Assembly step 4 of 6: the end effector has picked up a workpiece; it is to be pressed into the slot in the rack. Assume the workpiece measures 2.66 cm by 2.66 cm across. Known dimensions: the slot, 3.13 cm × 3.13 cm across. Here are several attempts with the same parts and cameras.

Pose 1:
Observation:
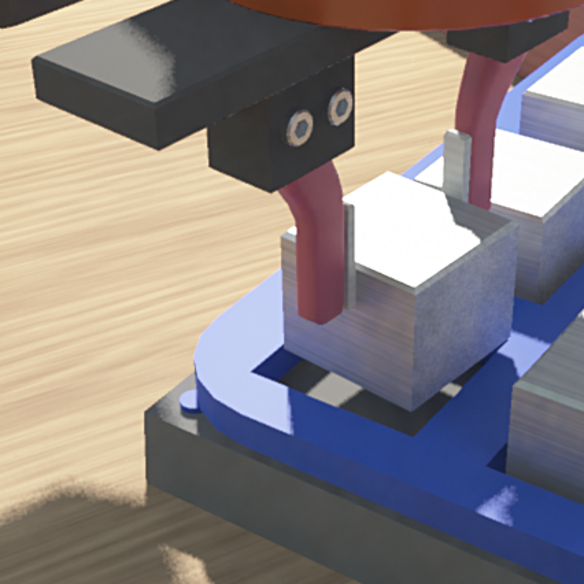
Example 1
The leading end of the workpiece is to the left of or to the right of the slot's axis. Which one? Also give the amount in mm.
3 mm right

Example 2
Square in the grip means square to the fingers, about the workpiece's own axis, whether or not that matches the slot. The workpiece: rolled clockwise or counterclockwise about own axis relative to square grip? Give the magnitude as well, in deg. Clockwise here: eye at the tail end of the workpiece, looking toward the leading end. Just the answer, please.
0 degrees

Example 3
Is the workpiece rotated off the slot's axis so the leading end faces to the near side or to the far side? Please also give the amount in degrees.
0 degrees

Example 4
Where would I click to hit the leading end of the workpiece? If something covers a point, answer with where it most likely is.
(397, 346)

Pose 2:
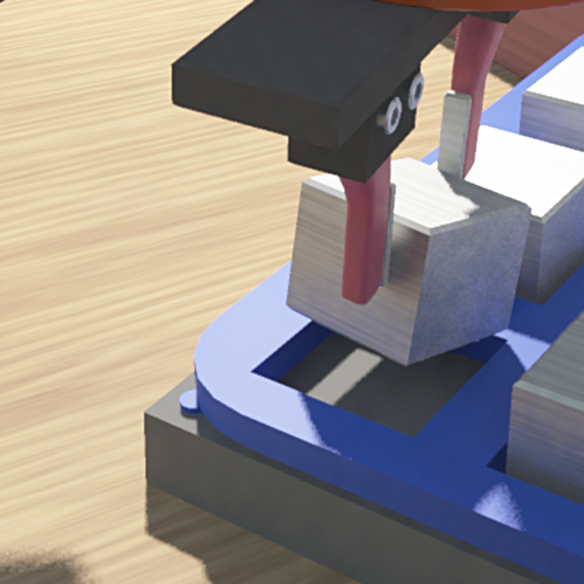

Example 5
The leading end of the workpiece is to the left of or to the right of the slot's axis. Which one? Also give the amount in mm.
2 mm right

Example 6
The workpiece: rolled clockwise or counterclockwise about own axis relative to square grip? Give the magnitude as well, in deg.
19 degrees clockwise

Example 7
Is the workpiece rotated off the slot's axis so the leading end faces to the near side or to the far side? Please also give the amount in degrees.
11 degrees to the near side

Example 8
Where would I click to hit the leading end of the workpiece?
(396, 321)

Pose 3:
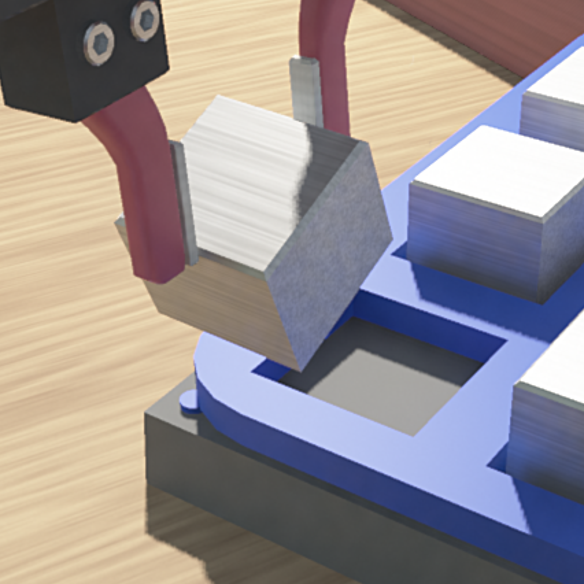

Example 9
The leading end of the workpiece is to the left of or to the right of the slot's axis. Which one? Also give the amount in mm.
17 mm left

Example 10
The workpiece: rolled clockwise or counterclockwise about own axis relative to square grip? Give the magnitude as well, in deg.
0 degrees

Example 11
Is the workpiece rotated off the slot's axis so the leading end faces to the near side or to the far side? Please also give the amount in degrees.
19 degrees to the far side

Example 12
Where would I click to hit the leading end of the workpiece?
(276, 279)

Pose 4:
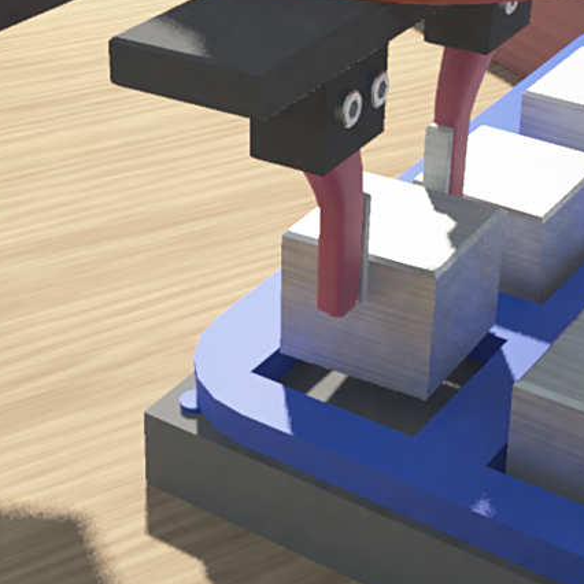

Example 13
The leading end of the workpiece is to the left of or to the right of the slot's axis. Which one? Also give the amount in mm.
1 mm right

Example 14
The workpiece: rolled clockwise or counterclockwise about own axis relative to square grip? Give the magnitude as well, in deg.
0 degrees

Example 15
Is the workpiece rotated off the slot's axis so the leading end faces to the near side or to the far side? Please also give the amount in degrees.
3 degrees to the near side

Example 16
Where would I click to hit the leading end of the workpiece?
(388, 342)

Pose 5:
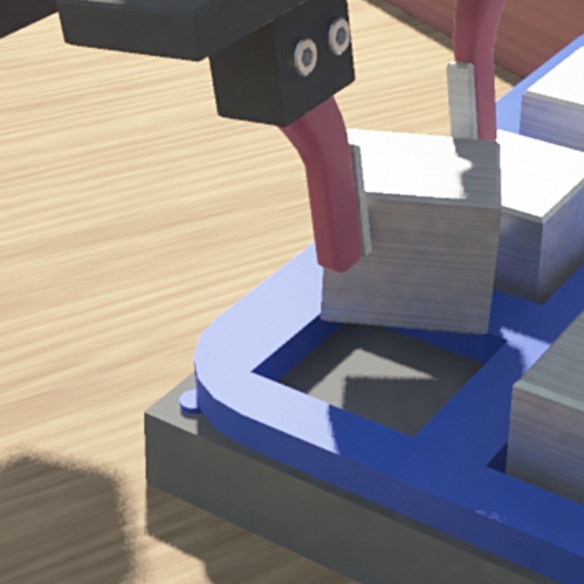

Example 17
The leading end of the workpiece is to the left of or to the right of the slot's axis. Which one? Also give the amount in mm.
4 mm right

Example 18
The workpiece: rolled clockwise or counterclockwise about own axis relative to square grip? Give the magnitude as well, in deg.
28 degrees counterclockwise

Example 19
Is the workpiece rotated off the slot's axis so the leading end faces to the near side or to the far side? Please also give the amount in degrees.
5 degrees to the near side

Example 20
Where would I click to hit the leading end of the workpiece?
(406, 291)

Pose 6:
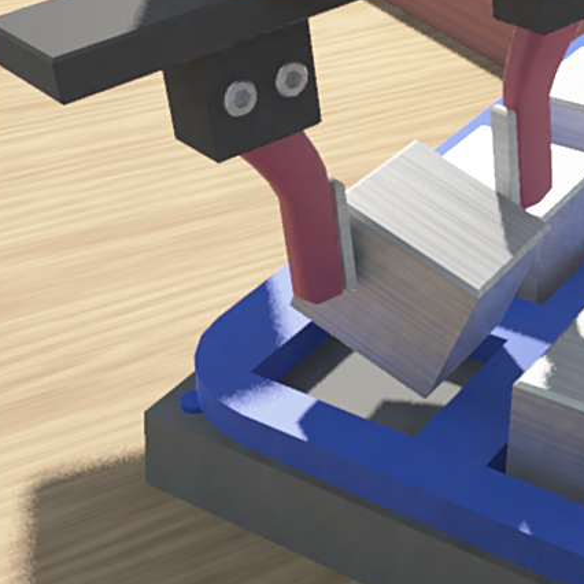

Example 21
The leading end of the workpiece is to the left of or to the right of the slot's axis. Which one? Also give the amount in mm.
2 mm right

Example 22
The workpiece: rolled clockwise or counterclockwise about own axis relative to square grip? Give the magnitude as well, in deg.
21 degrees counterclockwise

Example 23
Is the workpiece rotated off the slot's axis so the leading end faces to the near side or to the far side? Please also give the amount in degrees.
7 degrees to the far side

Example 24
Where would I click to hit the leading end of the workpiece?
(395, 318)
